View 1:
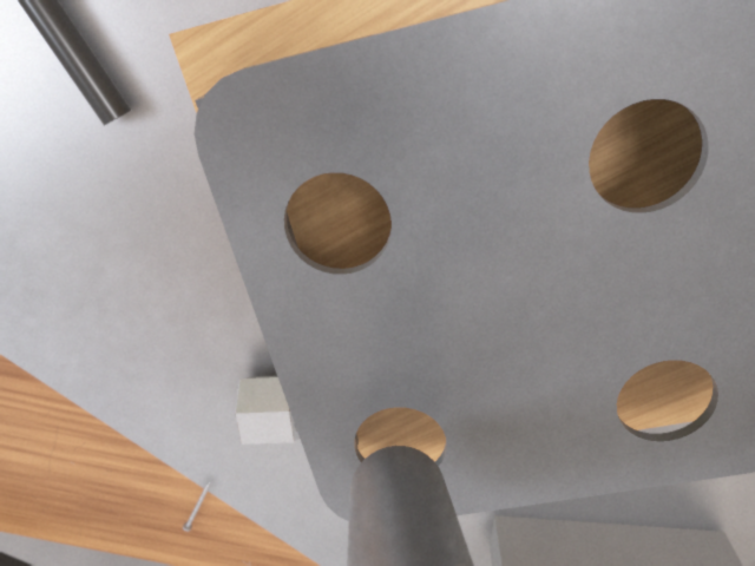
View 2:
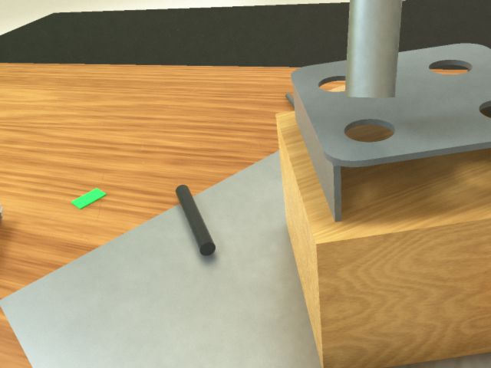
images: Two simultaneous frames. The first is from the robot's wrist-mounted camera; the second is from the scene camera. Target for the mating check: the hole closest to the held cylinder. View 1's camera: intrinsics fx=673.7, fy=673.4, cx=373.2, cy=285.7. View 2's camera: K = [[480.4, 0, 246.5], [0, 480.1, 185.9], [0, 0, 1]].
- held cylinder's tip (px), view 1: (398, 492)
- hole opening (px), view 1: (400, 445)
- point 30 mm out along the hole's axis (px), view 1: (397, 544)
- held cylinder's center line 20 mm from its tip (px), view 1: (403, 532)
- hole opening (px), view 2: (369, 130)
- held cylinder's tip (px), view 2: (369, 96)
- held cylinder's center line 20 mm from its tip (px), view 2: (372, 47)
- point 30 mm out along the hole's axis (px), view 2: (370, 63)
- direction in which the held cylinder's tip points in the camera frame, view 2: [-0.01, 0.97, 0.22]
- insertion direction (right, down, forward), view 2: [0.12, 0.83, 0.55]
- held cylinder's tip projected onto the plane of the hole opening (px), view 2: (368, 129)
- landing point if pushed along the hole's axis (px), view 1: (399, 445)

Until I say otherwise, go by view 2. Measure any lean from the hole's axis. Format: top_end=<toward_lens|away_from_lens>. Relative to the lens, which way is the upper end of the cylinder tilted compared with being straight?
top_end=away_from_lens

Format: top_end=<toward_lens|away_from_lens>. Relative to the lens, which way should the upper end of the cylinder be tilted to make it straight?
top_end=toward_lens

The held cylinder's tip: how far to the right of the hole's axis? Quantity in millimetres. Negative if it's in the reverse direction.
-0.2

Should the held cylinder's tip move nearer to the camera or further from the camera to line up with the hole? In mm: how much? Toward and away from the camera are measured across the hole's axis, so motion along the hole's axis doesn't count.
0.1 mm nearer

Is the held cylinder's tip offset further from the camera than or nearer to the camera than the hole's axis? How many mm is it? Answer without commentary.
0.1 mm further

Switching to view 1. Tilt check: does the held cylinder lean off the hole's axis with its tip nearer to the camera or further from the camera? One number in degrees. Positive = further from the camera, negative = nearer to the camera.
21.6
